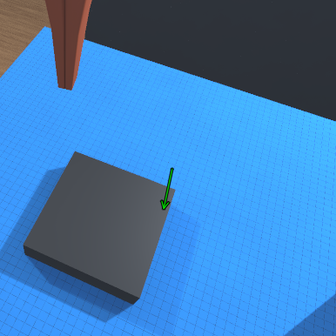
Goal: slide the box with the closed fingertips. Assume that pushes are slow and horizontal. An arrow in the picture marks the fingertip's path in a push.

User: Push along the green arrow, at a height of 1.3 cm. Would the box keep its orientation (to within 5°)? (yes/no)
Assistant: no
